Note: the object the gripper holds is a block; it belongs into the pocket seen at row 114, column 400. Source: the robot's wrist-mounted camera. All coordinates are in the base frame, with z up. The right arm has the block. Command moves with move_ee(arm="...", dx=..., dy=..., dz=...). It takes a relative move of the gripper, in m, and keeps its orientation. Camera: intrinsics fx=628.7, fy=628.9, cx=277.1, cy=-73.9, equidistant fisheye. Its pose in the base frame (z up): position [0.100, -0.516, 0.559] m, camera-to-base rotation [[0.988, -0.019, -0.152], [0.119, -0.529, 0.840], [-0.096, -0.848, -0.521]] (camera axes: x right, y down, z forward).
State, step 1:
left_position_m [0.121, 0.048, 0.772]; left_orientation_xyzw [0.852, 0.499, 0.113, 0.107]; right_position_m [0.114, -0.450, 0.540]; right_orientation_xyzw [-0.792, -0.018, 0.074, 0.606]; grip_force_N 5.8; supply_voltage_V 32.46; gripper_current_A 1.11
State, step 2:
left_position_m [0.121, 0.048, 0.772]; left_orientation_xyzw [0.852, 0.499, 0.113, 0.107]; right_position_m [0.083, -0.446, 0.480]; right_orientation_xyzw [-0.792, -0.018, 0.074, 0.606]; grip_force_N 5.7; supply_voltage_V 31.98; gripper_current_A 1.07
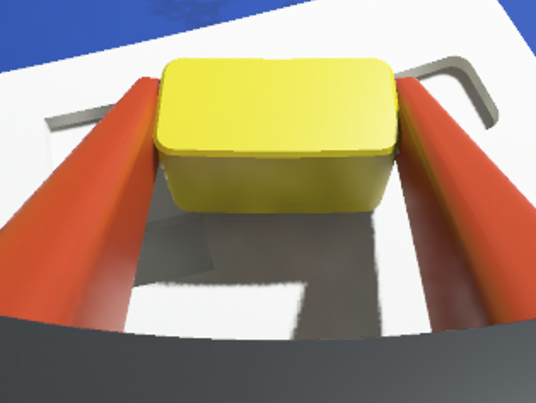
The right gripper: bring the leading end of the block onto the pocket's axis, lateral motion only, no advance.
move_ee(arm="right", dx=0.023, dy=0.015, dz=0.001)
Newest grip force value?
5.7 N
